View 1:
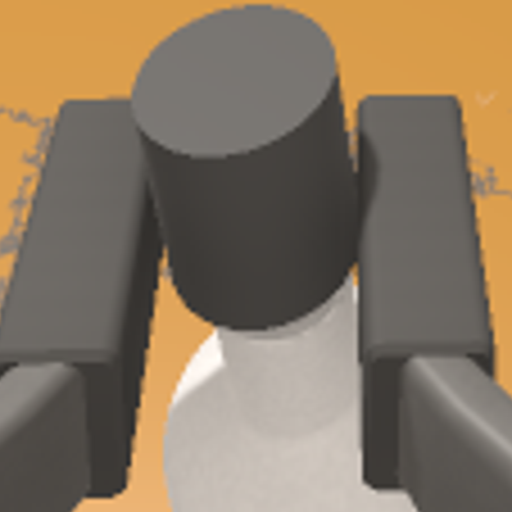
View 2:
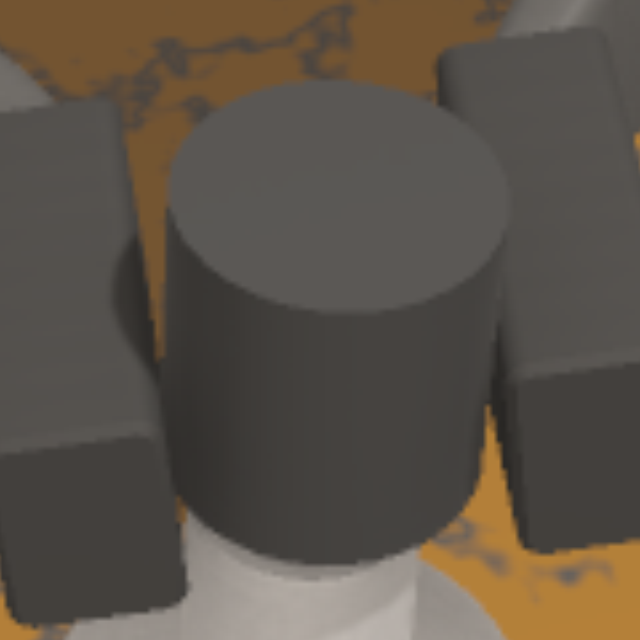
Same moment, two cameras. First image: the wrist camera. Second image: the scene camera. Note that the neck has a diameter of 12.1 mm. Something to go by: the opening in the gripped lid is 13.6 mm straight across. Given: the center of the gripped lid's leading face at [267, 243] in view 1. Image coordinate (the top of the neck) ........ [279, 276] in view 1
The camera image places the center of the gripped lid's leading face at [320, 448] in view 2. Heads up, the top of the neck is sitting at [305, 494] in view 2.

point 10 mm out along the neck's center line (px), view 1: [262, 184]
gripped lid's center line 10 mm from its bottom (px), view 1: [248, 149]
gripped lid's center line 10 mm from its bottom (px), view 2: [330, 306]
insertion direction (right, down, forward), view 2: [-0.01, 0.77, 0.64]
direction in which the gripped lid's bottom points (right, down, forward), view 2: [-0.01, 0.77, 0.64]
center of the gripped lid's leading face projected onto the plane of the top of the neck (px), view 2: [317, 497]
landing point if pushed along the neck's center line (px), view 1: [273, 275]
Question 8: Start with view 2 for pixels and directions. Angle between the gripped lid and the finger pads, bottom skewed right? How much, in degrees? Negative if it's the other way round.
-8.0
